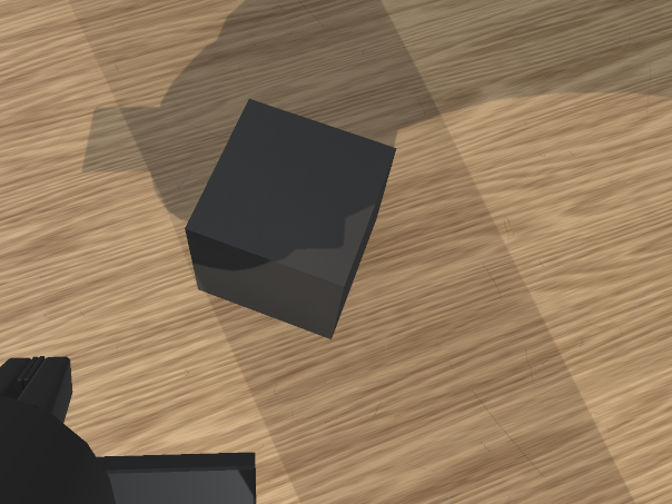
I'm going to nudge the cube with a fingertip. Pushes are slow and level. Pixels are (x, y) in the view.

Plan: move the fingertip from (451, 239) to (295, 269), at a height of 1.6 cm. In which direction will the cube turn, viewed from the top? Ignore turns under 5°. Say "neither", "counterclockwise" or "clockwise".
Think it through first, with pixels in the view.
In the view, it goes mostly left.
The center of mass is at (291, 223). Projected to the push's height, it's at (290, 238).
The push's line passes below the center of mass.
Pushing left, below the center of mass, turns it clockwise.
Answer: clockwise
